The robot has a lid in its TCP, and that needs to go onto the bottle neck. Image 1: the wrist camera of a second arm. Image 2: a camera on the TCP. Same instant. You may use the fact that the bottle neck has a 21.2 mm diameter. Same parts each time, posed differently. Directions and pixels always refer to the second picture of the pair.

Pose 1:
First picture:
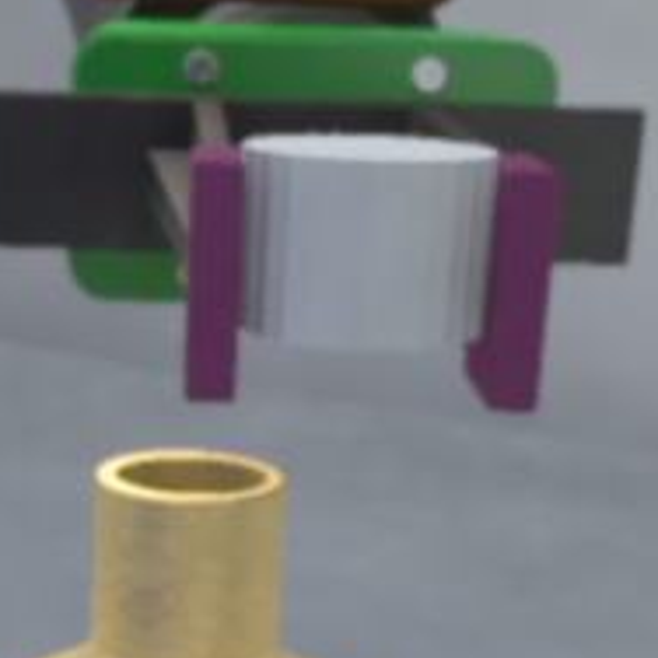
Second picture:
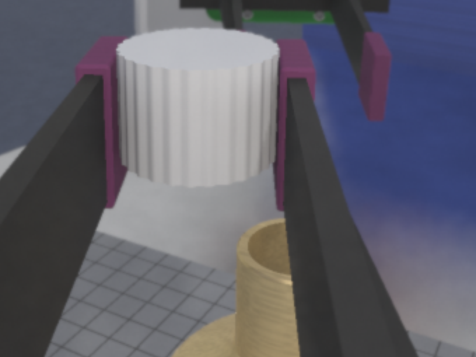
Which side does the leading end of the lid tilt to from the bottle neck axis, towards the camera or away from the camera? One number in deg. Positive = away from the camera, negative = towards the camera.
0

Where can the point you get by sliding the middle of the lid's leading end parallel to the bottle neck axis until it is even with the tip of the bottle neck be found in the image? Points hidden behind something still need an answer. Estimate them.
(198, 242)

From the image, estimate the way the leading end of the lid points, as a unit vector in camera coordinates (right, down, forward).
[-0.02, 0.97, 0.24]

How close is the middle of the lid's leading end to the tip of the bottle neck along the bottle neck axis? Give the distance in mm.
17.3 mm

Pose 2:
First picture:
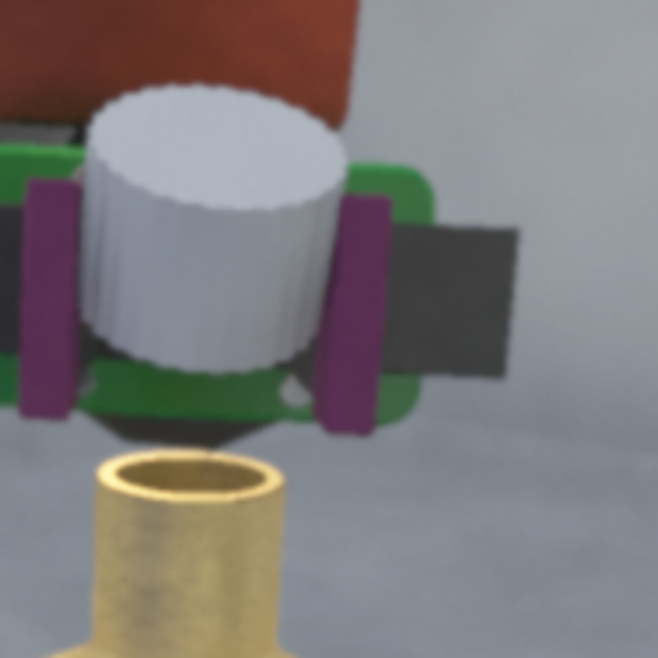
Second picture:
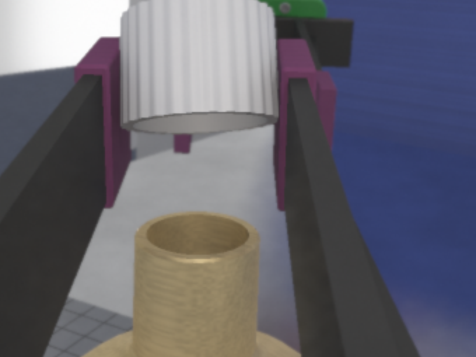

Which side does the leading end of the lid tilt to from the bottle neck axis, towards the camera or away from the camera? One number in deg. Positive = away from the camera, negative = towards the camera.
-21

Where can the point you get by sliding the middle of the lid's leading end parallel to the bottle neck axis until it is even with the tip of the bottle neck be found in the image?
(197, 233)

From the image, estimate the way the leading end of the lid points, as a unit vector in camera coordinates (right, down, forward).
[0.05, 0.96, -0.26]

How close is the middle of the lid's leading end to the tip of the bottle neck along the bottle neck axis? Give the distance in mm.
18.9 mm
